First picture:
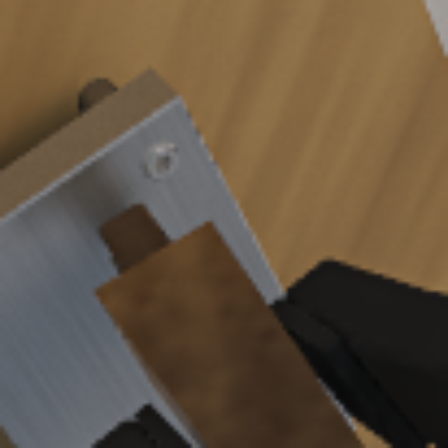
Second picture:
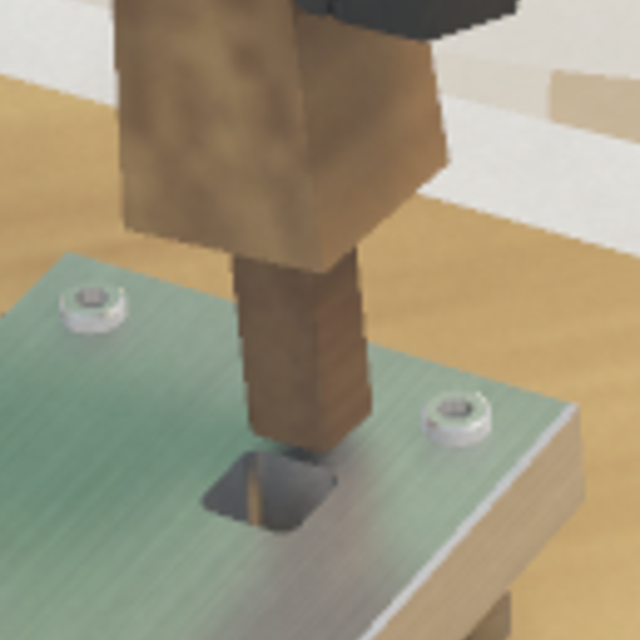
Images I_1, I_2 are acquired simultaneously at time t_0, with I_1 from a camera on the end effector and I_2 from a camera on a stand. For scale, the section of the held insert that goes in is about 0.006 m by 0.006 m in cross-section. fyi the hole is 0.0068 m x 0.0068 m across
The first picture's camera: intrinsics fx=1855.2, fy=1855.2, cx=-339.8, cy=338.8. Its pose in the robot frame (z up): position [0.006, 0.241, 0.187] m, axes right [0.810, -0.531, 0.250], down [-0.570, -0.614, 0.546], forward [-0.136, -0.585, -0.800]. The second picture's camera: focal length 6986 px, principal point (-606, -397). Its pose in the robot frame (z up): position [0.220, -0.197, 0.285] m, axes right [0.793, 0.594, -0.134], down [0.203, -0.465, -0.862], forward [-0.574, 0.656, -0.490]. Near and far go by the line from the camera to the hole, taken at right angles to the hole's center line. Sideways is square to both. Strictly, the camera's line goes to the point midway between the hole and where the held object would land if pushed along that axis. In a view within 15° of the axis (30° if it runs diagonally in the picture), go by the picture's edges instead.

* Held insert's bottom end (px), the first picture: (128, 231)
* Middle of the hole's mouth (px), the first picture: (142, 255)
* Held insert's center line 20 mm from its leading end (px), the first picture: (194, 323)
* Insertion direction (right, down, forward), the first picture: [-0.25, -0.55, 0.80]
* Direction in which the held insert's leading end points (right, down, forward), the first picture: [-0.14, -0.53, 0.83]
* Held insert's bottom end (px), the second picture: (312, 422)
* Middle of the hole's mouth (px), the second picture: (269, 491)
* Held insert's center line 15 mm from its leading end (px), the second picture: (288, 208)
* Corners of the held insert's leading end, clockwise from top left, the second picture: (245, 435), (295, 390), (378, 409), (328, 455)
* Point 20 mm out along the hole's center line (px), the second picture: (245, 223)
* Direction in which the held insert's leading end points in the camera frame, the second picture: [0.15, 0.91, 0.38]
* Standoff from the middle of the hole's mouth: 1 mm
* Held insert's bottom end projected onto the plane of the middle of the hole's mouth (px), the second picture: (313, 441)
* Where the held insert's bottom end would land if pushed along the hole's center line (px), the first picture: (123, 225)
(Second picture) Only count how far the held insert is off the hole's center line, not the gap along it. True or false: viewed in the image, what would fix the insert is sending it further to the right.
False
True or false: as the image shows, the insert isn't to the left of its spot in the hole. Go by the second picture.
True
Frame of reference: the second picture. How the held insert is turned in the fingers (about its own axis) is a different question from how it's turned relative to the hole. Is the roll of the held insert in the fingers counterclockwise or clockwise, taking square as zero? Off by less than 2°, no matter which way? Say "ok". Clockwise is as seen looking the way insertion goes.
Clockwise
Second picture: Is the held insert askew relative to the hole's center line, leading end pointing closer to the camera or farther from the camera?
Closer
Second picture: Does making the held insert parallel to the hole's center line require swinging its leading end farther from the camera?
Yes
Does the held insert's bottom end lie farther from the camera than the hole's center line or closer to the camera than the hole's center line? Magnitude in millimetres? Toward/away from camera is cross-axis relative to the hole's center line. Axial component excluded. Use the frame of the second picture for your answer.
5 mm farther
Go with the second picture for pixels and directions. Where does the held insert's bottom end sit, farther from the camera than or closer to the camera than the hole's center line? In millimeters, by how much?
5 mm farther
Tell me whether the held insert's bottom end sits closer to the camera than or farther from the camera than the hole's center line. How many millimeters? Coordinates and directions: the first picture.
6 mm closer
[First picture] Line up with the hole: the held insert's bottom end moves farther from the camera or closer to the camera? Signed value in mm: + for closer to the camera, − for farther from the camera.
-6
